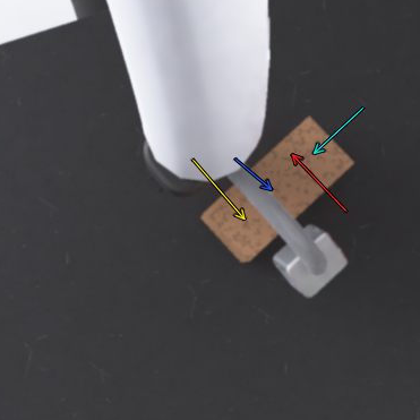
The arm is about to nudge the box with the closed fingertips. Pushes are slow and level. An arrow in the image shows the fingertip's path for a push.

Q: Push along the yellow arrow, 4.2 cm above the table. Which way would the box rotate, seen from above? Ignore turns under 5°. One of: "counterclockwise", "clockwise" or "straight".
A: counterclockwise
